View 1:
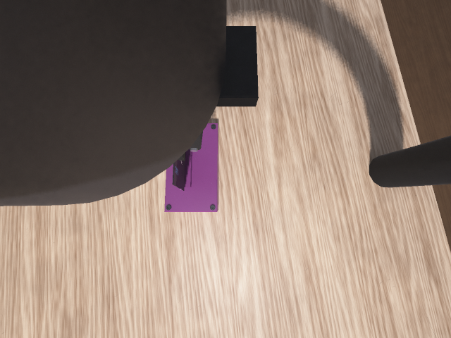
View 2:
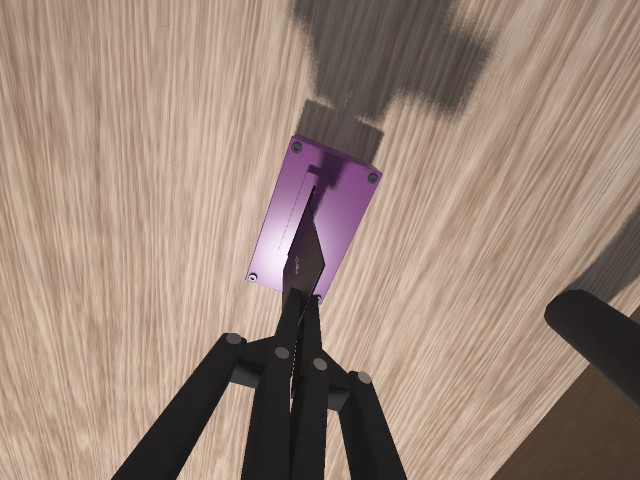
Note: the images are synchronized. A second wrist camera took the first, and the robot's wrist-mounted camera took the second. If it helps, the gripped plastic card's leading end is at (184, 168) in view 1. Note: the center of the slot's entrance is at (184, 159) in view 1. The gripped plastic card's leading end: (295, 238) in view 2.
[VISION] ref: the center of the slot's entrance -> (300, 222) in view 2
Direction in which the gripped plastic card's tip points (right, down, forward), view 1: [-0.11, 0.17, 0.98]
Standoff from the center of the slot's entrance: 0.9 mm
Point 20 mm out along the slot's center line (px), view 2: (298, 233)
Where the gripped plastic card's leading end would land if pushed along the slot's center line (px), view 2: (295, 237)
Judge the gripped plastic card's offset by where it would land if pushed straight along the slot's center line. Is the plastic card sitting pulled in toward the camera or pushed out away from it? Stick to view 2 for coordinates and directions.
Pushed out away from the camera, 11.9 mm.
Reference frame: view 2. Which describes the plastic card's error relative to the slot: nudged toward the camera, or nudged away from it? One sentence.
It's nudged away from the camera.
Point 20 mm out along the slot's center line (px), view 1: (181, 155)
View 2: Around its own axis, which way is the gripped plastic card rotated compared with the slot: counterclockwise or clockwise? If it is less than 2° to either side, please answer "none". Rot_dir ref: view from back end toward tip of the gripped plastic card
none
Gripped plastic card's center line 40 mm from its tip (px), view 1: (181, 162)
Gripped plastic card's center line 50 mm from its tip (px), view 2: (298, 274)
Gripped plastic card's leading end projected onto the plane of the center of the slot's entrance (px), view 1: (184, 168)
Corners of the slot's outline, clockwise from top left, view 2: (313, 186), (315, 187), (289, 255), (287, 254)
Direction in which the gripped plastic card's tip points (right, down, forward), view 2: [-0.11, -0.40, 0.91]
